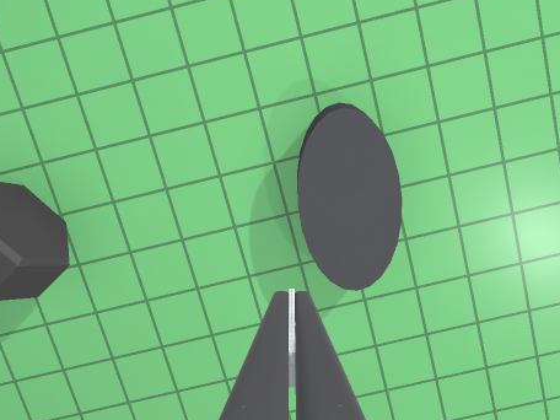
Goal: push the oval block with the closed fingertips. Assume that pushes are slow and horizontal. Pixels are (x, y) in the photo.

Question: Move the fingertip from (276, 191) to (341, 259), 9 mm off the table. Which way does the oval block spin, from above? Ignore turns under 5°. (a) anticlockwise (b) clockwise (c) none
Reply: a
